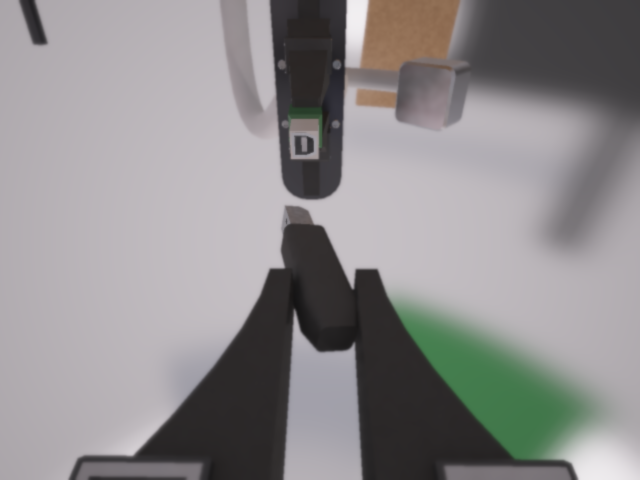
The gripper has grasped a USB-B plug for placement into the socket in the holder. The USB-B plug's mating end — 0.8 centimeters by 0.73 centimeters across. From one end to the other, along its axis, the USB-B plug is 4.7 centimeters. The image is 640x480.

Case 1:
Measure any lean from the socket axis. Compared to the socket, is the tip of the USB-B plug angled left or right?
Left.
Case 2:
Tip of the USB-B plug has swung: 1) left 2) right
1
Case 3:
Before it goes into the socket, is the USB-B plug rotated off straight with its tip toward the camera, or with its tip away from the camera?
It's rotated with its tip away from the camera.
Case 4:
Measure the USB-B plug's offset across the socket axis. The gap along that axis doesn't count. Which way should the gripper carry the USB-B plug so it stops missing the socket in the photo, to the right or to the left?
It should carry it to the right.
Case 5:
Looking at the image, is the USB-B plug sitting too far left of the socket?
Yes
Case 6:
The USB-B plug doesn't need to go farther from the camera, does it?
Yes, it does.
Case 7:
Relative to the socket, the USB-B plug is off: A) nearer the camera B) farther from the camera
A
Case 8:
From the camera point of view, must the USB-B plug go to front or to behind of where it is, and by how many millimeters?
To behind, 3 mm
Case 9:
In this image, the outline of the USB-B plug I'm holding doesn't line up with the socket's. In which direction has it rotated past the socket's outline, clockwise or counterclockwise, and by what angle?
Clockwise, 12.2°.
